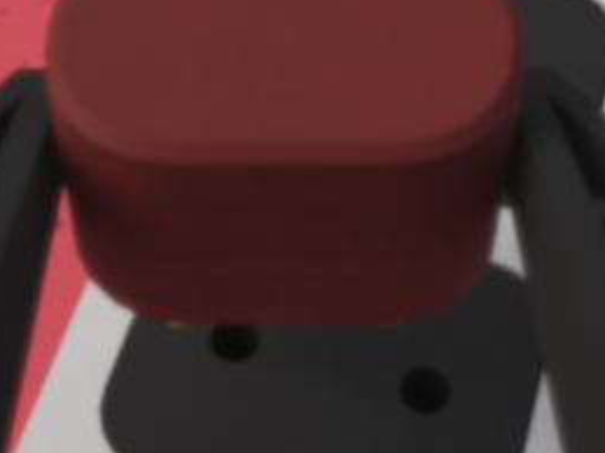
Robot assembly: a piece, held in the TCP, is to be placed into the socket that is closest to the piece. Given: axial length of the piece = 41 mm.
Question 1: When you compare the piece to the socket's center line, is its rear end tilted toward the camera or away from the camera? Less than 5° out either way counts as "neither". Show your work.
If it were straight, the piece would be seen about 30° from end-on
It's seen about 30° from end-on
Its rear end leans 30 - 30 = 0°
Final answer: neither

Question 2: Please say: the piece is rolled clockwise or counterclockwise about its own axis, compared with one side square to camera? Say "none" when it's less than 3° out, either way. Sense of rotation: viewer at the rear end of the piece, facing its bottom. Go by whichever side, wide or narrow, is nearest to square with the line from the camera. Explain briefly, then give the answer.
Across its bottom, its midline runs from (160, 308) to (409, 308)
Square to the camera, that would run from (160, 308) to (409, 308)
So it's rolled about 0°
Final answer: none

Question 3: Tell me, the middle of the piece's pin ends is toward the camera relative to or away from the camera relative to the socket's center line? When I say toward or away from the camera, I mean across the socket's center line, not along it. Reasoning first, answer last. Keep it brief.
Bottom at (284, 308), socket at (329, 364)
Gap along the axis ≈ 8.7 mm
Pushed straight in, it lands at (284, 354)
Its miss has a component of 9.2 px away from the camera
Scale that way ≈ 9.29 px/mm
Offset = 9.2 / 9.29 = 1.0 mm
Final answer: away

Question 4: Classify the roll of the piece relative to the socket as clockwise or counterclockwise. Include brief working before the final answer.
Across its bottom, its midline runs from (160, 308) to (409, 308)
Matched to the socket, that would run from (166, 277) to (406, 340)
So it's rolled about 17° counterclockwise
Final answer: counterclockwise
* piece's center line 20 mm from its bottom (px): (284, 188)
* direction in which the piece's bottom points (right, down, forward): [0.00, 0.63, 0.78]
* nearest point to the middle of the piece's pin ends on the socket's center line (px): (331, 319)
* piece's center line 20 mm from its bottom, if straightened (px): (284, 188)
